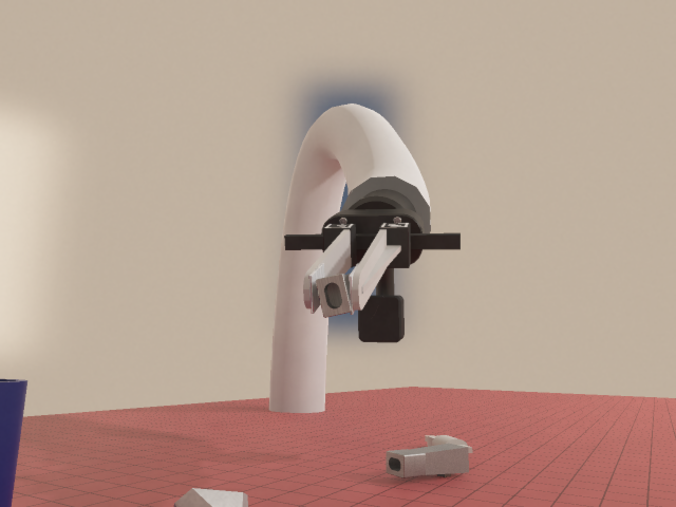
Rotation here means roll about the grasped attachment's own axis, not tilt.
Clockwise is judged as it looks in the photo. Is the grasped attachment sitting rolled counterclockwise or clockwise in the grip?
counterclockwise
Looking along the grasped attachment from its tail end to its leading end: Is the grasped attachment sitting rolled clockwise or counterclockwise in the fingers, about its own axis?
clockwise
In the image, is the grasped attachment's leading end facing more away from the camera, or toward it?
toward
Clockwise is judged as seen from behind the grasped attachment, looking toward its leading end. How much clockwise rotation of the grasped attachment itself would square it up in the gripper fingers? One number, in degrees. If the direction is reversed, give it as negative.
-13.2
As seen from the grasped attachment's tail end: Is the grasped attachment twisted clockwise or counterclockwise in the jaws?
clockwise
